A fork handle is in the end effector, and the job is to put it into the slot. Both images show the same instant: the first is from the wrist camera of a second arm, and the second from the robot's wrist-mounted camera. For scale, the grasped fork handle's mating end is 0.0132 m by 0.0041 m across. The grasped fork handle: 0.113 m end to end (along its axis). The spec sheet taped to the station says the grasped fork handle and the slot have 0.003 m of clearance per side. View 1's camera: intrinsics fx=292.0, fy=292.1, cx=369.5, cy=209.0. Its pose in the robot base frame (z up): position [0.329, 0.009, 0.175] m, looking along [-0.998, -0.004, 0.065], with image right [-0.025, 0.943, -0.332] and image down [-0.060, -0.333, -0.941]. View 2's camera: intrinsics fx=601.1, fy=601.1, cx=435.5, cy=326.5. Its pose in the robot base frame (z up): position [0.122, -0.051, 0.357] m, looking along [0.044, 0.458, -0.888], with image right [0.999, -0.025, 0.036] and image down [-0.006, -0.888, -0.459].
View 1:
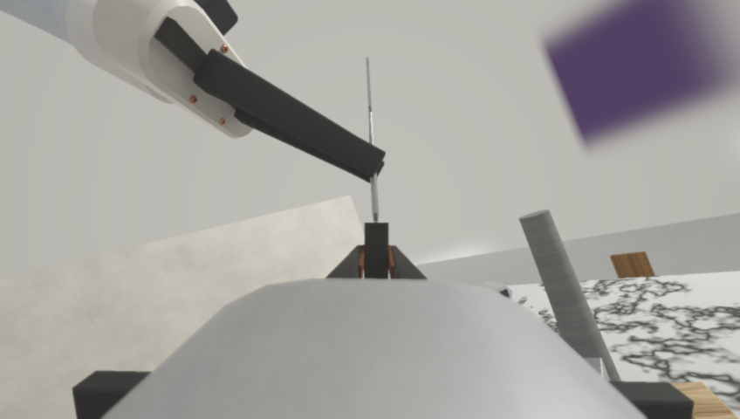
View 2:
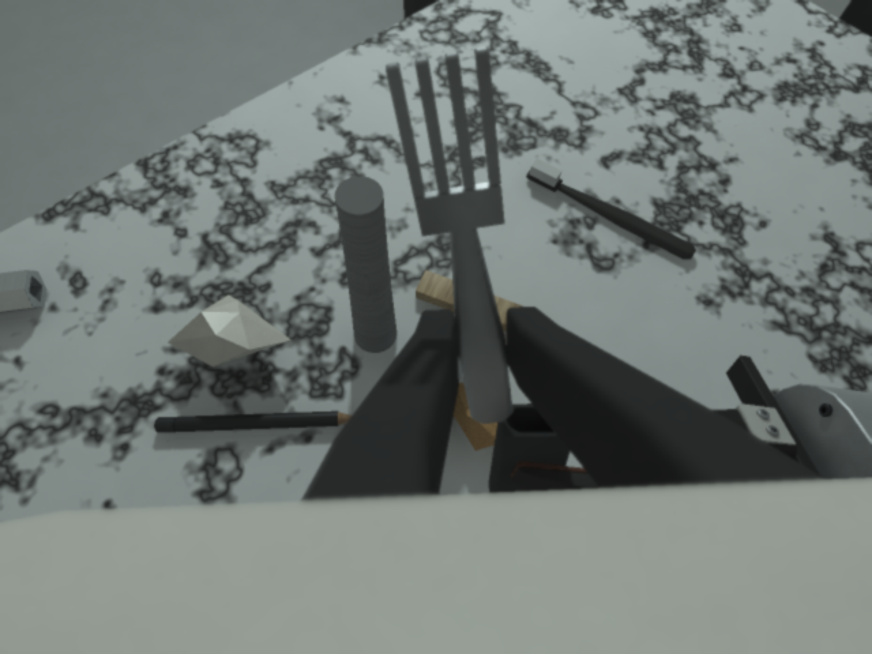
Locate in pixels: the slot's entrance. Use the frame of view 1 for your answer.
(376, 222)
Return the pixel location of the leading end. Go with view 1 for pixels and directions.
(375, 221)
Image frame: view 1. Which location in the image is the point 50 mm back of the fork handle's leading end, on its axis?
(372, 147)
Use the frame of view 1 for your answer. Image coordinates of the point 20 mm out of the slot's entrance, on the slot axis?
(376, 188)
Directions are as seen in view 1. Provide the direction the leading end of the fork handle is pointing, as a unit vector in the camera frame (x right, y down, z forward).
[0.05, 0.97, -0.24]
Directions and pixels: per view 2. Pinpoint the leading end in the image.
(492, 419)
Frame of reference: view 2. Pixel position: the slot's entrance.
(536, 419)
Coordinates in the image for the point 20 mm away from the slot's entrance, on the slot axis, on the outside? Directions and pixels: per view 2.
(546, 376)
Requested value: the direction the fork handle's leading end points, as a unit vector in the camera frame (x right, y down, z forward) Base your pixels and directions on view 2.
[0.16, 0.68, 0.72]
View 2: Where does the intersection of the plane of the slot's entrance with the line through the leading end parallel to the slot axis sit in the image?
(492, 421)
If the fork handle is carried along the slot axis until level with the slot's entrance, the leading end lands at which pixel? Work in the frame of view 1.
(375, 223)
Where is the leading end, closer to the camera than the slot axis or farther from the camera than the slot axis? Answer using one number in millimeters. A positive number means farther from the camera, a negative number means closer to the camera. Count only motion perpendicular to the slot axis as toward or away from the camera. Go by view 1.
14
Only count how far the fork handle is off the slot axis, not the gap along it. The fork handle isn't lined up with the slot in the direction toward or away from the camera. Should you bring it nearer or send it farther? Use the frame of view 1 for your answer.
Nearer
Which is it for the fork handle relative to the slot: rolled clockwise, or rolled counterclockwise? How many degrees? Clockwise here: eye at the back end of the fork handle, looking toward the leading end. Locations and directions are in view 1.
0°
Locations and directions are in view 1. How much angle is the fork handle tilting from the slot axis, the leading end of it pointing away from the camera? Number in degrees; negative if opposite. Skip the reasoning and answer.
-11
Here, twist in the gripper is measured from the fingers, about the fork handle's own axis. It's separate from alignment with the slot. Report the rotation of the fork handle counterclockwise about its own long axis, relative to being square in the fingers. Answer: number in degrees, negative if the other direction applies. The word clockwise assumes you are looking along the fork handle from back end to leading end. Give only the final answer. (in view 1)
0
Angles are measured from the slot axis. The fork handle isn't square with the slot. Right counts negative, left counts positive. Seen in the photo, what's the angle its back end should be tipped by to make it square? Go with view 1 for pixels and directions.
-3°
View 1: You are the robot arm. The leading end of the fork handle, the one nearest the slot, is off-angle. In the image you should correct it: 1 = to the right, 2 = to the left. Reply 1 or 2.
2
